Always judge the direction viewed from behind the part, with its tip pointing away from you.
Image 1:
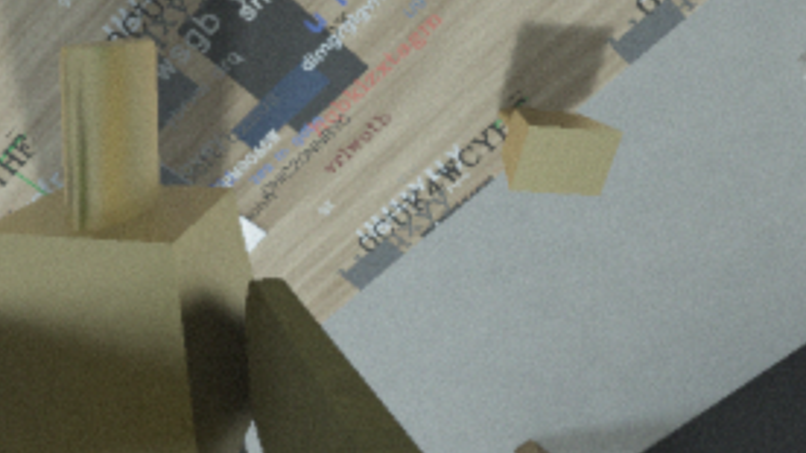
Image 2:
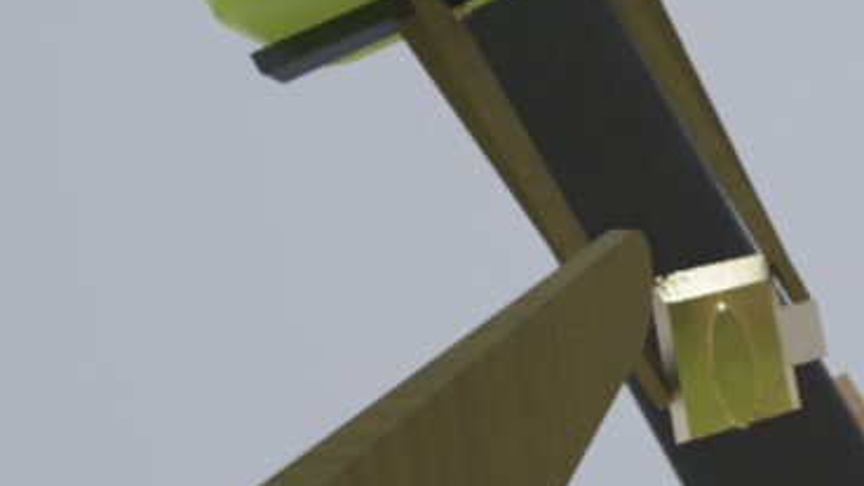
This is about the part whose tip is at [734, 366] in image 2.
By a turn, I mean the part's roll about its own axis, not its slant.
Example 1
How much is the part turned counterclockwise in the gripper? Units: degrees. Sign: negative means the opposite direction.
19.5
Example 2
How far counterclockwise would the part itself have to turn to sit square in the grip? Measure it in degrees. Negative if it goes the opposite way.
-19.5
